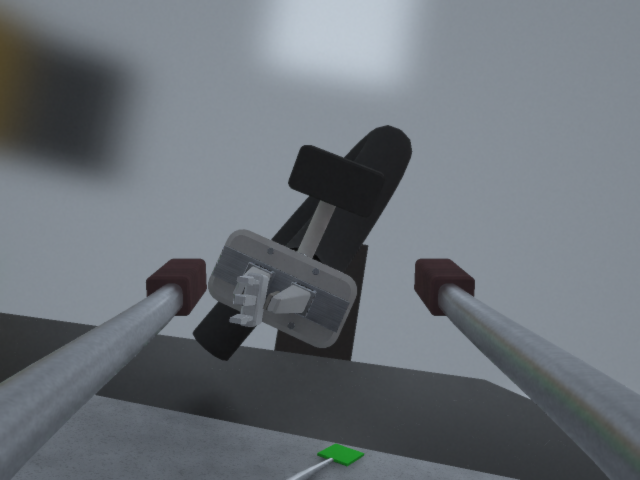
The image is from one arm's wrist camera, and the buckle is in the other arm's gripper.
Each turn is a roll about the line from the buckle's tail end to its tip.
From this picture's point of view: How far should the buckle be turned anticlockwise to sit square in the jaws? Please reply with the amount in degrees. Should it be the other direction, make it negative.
-15
